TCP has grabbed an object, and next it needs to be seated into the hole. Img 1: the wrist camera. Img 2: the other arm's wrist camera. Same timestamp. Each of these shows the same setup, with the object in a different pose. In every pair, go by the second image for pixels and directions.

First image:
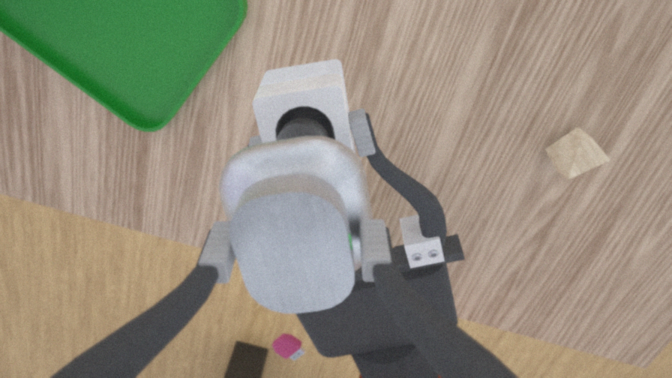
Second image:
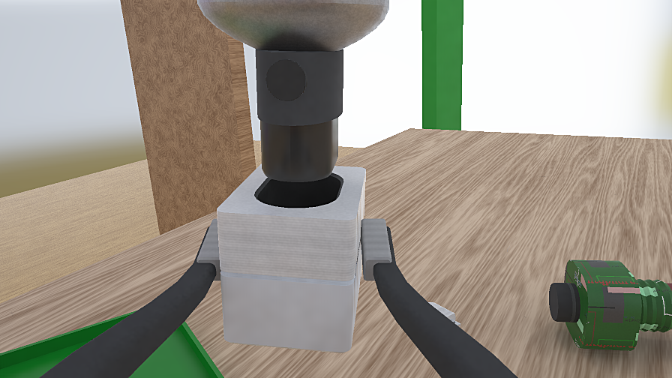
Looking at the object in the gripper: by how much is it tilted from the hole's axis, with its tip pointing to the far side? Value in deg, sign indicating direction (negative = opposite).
0

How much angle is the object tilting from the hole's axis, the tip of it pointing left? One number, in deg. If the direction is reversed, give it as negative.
0

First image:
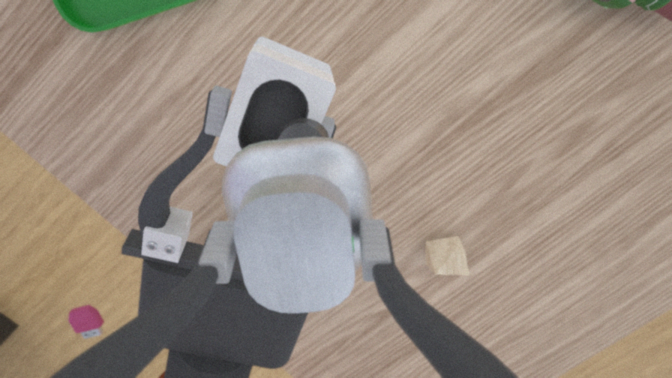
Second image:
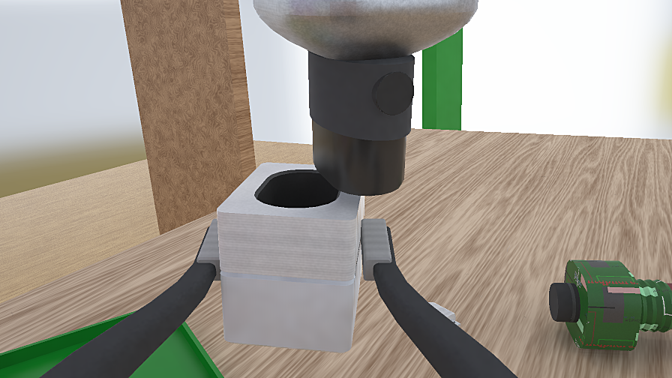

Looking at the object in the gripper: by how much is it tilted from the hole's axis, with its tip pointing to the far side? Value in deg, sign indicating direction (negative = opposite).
5

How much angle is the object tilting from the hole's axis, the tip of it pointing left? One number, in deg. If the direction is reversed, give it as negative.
-2
